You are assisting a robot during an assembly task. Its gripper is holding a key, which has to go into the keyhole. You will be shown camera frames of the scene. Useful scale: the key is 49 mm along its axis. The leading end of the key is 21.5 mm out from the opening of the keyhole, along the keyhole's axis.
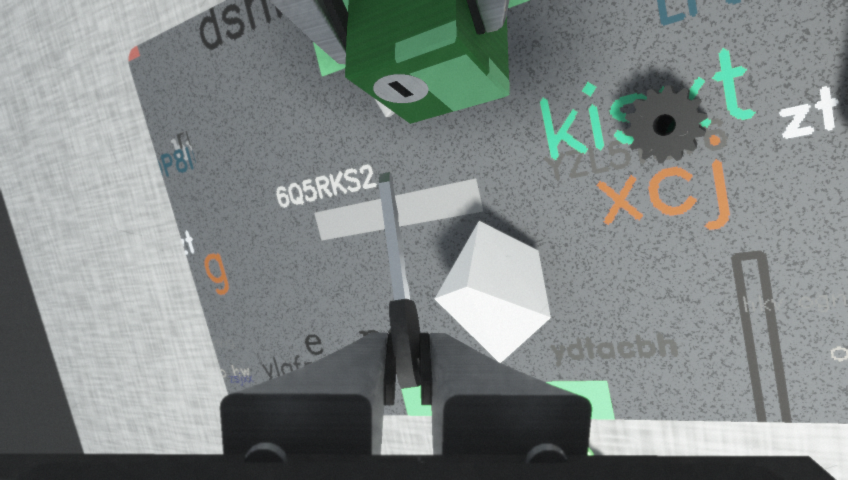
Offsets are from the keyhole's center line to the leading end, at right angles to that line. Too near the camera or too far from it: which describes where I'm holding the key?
Too far from it.
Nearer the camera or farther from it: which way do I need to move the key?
Nearer the camera.
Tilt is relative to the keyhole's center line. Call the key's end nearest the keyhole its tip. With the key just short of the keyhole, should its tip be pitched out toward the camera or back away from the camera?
Back away from the camera
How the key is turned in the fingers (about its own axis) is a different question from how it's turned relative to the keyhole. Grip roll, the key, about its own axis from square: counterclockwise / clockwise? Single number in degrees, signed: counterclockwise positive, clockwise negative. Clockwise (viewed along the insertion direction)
9
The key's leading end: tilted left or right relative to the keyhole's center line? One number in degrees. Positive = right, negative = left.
-9
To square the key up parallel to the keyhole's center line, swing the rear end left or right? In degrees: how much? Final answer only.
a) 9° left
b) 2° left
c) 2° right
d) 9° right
a
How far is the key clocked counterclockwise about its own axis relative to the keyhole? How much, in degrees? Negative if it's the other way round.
-24
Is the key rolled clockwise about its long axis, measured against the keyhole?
Yes
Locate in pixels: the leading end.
(385, 174)
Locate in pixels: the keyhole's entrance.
(400, 89)
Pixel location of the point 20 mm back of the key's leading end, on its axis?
(396, 257)
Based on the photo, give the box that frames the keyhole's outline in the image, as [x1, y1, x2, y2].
[387, 80, 414, 97]
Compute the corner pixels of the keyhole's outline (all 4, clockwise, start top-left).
(387, 83), (396, 80), (414, 94), (405, 97)
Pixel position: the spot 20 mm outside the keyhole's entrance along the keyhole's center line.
(399, 166)
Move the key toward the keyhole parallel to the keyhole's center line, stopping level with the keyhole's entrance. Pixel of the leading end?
(387, 91)
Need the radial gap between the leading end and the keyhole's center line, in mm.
3.5 mm
